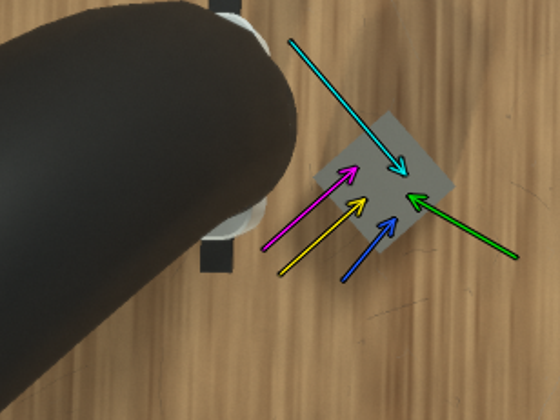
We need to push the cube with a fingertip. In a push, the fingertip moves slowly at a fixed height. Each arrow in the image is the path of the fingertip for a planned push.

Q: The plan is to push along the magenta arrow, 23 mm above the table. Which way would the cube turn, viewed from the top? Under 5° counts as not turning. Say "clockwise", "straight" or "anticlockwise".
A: clockwise
